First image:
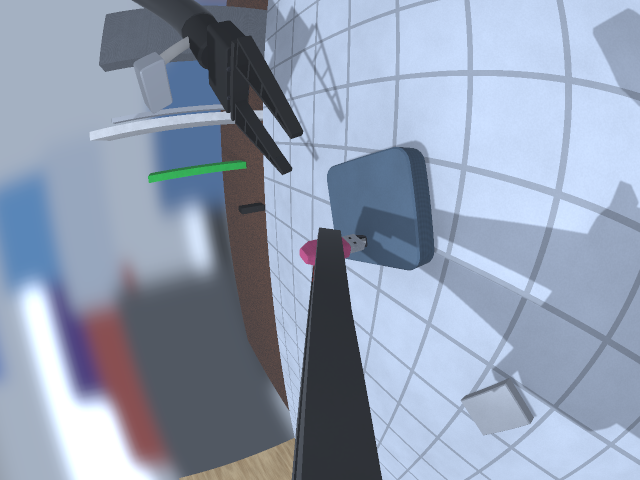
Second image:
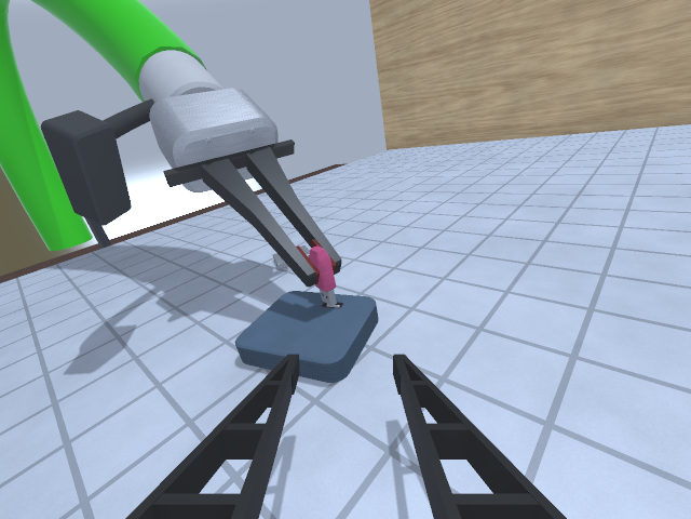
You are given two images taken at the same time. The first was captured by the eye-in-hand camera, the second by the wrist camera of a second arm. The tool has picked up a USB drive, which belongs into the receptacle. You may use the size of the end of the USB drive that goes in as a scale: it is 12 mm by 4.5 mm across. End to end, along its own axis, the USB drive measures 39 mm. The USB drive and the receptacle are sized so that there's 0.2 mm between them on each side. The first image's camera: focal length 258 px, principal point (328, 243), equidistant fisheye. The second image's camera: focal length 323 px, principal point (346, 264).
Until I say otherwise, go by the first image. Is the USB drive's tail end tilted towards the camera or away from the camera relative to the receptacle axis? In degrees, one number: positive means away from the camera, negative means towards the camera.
0
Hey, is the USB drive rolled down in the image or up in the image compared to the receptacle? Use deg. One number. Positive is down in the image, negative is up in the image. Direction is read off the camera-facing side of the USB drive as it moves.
30
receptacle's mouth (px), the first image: (359, 240)
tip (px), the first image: (358, 241)
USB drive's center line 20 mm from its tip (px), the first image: (332, 248)
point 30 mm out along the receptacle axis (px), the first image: (318, 251)
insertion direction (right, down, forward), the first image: [0.83, -0.21, 0.51]
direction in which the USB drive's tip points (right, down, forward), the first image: [0.83, -0.21, 0.51]
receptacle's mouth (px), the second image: (332, 304)
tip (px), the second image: (329, 302)
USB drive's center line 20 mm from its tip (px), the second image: (323, 275)
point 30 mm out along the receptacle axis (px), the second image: (323, 264)
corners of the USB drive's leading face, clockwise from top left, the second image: (321, 300), (327, 297), (337, 303), (331, 306)
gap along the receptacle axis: 2.0 mm
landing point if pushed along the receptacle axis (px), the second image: (329, 304)
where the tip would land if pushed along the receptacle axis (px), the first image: (361, 240)
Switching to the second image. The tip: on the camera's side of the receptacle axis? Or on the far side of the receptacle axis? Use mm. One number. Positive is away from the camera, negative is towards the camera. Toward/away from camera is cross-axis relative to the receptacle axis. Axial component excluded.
1.1
